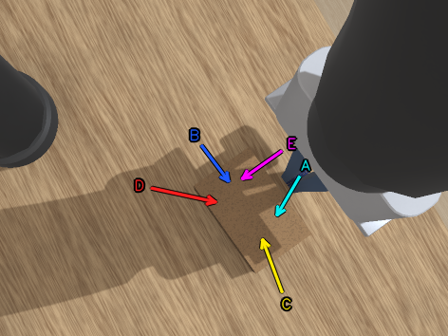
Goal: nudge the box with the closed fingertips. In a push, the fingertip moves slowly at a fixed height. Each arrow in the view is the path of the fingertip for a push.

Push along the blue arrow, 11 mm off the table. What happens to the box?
It slides along with almost no turn.

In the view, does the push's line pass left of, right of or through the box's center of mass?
Through it

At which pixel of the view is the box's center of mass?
(250, 210)

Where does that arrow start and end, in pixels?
From (201, 146) to (228, 180)
